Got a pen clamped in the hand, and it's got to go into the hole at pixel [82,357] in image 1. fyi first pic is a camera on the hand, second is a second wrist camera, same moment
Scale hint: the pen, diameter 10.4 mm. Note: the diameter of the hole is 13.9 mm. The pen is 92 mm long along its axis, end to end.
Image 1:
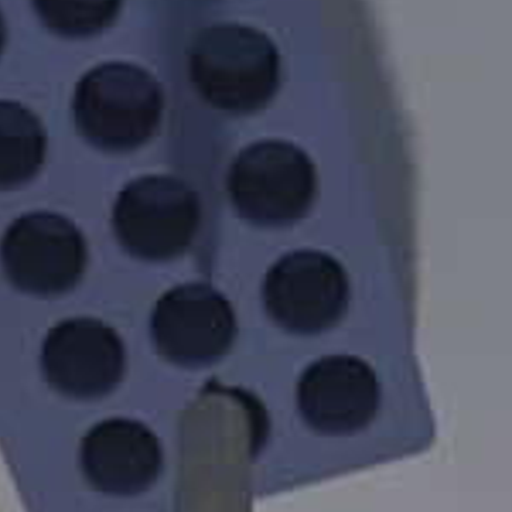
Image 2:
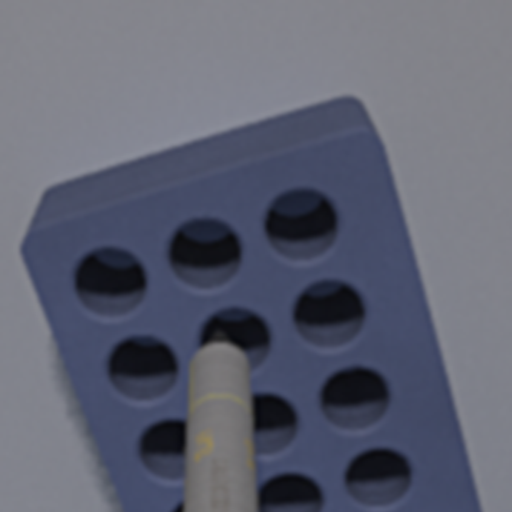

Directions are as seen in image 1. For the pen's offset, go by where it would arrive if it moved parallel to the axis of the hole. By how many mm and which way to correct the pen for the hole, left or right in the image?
21.1 mm left
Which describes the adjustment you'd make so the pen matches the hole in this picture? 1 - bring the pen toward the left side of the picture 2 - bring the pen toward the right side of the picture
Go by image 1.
1
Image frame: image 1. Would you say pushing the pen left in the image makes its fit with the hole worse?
No
